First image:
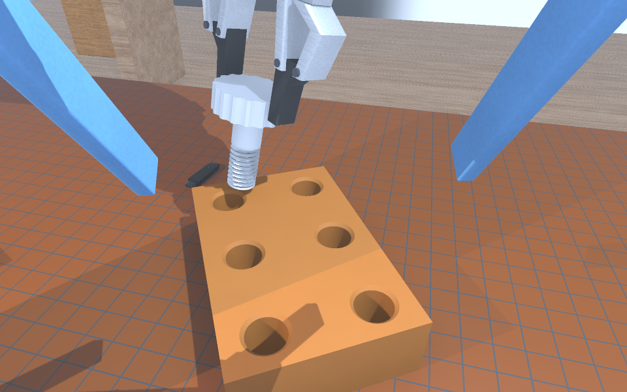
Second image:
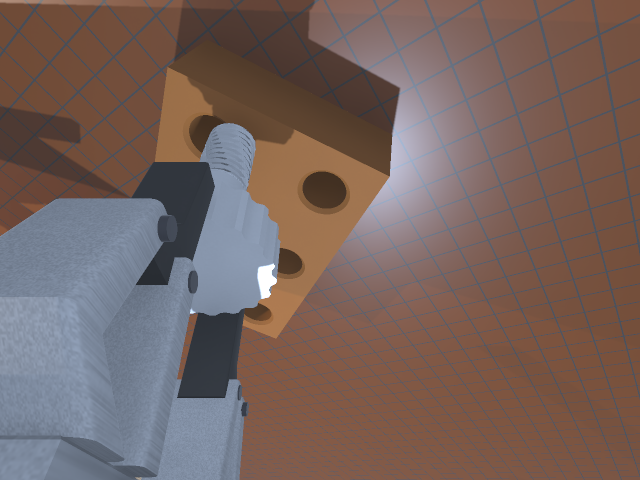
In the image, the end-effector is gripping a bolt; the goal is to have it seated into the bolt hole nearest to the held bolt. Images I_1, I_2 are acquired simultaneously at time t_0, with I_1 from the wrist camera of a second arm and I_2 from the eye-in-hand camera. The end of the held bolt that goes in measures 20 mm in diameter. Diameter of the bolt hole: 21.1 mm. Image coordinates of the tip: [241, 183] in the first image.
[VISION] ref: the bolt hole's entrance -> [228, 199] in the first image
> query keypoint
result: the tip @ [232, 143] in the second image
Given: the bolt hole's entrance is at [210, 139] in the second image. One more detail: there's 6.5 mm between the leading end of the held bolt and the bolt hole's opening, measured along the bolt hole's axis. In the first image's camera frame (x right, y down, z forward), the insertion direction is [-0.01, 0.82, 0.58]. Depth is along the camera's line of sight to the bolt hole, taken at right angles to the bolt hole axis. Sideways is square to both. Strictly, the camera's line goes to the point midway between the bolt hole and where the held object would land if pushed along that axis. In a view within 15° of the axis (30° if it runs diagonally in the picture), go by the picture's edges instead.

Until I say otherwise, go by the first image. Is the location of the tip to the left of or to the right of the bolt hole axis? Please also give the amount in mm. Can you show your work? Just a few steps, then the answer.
Tip at [241, 183], bolt hole at [228, 199]
Gap along the axis ≈ 6.5 mm
Pushed straight in, it lands at [242, 190]
Its miss has a component of 14.7 px right
Scale that way ≈ 1.46 px/mm
Offset = 14.7 / 1.46 = 10.1 mm
Answer: 10.1 mm right
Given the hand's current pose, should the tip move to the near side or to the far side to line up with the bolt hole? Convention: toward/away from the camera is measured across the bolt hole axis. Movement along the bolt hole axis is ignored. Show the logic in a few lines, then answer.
The first image: tip at [241, 183], bolt hole at [228, 199]
The second image: tip at [232, 143], bolt hole at [210, 139]
Let g be the gap along the axis, d the offset away from the first image's camera, and s the offset to the right in the first image
s ≈ 10.1 mm
In the first image it looks 10.4 mm out along the axis: 0.82 g + 0.57 d - 0.01 s = 10.4
In the second image it looks -5.1 mm out along the axis: 0.6 g - 0.77 d - 0.19 s = -5.1
Solving: g = 6.4 mm, d = 9.2 mm
Answer: Near side
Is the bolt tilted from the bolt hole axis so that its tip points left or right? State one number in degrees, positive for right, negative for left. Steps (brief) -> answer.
Tip at [241, 183]
50 mm back along its center line: [249, 116]
If it were straight, that would be at [233, 116]
The difference has a component of 15.5 px right
At about 1.6 px/mm, that's 15.5 / 1.6 = 9.7 mm
Its tail end leans asin(9.7 / 50) = 11° that way, so its tip points left
Answer: -11
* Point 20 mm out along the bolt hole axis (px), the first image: [224, 175]
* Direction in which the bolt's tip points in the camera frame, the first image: [-0.20, 0.83, 0.53]
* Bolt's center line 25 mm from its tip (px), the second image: [222, 180]
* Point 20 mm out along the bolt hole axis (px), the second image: [191, 162]
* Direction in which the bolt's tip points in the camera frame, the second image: [0.00, -0.74, 0.68]
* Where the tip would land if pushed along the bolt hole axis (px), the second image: [237, 136]
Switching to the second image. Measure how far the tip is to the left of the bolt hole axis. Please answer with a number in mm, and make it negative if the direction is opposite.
-8.1
